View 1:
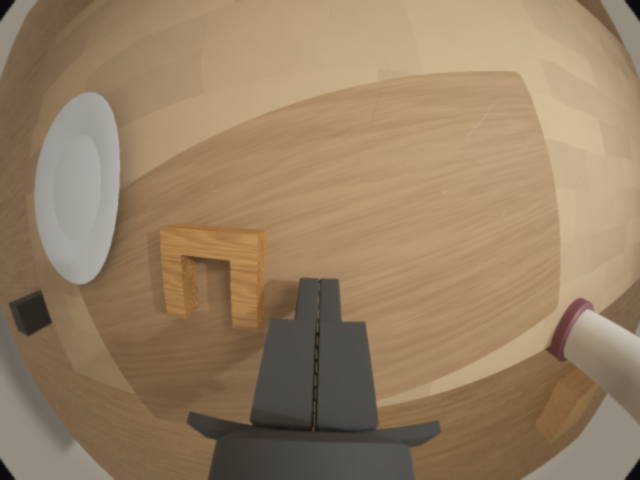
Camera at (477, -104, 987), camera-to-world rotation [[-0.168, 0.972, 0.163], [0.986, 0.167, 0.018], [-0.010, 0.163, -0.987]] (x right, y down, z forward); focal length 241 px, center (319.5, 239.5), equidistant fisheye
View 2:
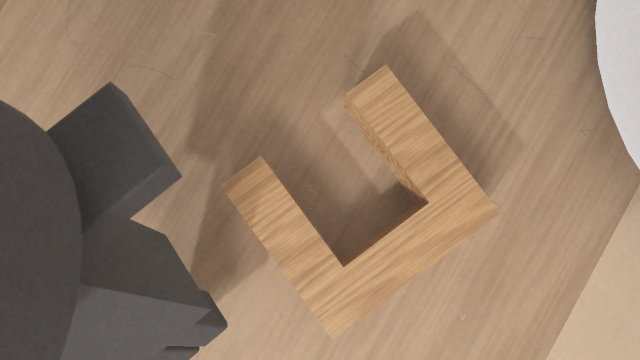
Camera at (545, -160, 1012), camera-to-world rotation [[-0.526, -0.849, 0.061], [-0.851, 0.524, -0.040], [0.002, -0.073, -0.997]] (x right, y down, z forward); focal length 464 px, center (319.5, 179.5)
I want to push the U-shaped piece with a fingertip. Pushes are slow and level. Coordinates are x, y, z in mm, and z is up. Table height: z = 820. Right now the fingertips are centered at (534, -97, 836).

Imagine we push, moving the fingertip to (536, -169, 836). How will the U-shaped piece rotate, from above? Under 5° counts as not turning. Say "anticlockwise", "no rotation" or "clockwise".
no rotation
